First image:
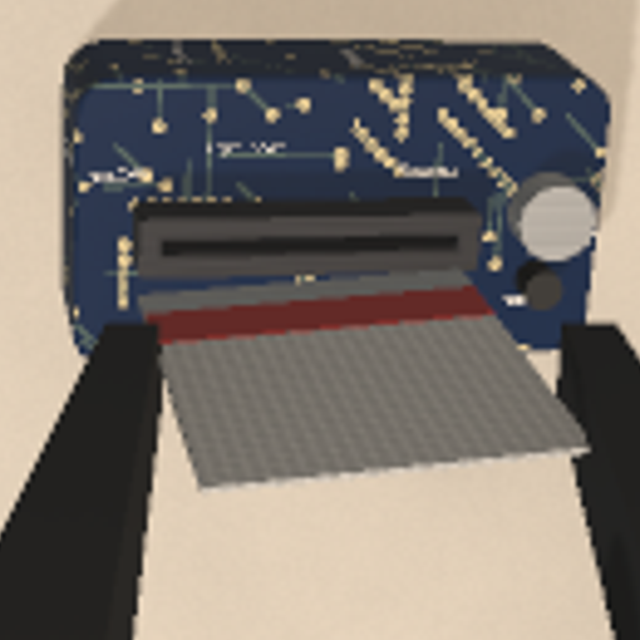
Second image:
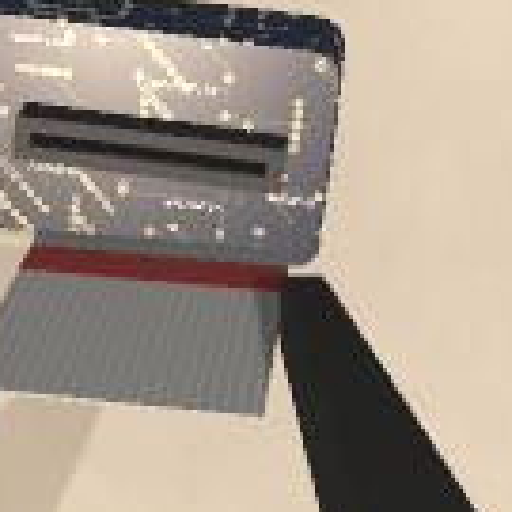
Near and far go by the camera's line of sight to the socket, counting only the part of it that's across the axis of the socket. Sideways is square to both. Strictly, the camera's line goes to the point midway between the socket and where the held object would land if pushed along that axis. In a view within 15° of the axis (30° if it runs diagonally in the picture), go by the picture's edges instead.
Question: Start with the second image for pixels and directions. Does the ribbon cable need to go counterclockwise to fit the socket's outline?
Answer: No
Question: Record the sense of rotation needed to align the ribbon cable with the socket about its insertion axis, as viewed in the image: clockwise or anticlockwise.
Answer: clockwise
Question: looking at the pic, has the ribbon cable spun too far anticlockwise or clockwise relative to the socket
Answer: anticlockwise
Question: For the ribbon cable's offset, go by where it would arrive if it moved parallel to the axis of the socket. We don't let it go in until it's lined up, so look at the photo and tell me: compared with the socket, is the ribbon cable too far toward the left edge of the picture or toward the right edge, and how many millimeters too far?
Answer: Toward the right edge, 5.5 mm
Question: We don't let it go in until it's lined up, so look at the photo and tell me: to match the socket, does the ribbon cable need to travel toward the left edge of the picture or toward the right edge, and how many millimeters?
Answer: Toward the left edge, 5.5 mm
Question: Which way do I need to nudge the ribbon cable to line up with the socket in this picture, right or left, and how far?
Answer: Left, 5.5 mm
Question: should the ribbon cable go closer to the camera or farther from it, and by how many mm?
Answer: closer to the camera, 1.7 mm
